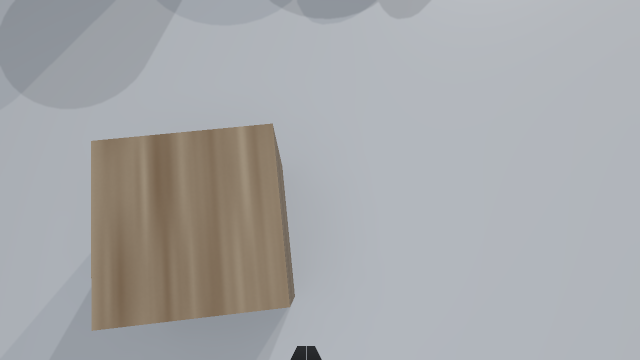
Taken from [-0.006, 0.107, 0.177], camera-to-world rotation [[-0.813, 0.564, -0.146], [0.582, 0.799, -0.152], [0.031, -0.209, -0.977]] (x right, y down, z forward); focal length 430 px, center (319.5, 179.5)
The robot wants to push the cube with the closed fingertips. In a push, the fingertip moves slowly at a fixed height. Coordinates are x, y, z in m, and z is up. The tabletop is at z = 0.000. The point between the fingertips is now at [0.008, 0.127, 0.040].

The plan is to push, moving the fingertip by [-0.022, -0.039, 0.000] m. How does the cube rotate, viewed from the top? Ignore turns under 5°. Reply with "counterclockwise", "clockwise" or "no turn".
counterclockwise

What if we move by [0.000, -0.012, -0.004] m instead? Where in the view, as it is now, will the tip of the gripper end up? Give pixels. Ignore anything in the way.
[284, 320]
